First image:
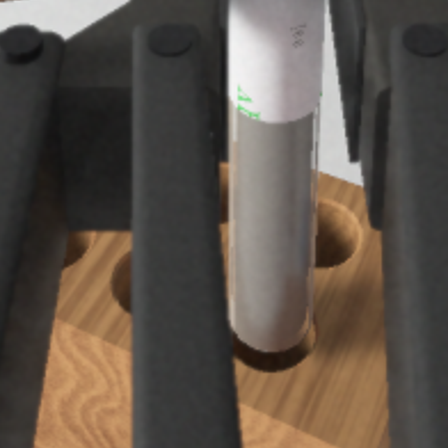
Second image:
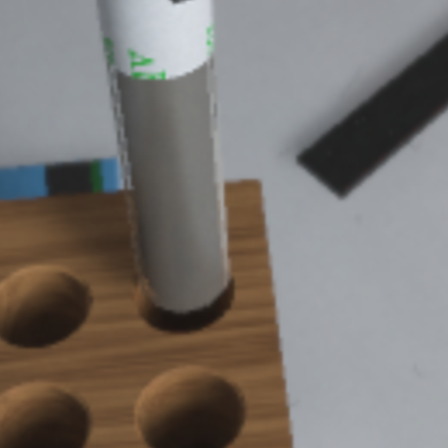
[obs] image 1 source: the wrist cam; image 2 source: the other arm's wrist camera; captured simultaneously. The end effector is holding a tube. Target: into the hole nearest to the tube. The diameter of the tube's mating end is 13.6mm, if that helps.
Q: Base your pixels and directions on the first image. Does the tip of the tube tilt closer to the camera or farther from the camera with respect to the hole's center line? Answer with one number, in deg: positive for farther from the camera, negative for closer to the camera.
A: 0.0
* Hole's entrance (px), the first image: (270, 328)
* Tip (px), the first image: (270, 317)
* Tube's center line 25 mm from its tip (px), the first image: (273, 201)
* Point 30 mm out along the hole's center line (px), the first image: (273, 189)
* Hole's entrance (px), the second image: (183, 291)
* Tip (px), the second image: (184, 278)
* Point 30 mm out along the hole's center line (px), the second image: (168, 154)
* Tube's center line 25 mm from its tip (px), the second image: (172, 164)
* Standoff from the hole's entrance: 3 mm
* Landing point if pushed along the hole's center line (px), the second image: (185, 290)
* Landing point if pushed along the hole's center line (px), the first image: (270, 330)
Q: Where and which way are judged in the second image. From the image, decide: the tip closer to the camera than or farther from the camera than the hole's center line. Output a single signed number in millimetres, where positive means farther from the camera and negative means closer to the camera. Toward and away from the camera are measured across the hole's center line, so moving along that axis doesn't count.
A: 0
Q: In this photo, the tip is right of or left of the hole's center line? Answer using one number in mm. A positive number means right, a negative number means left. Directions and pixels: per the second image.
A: 0
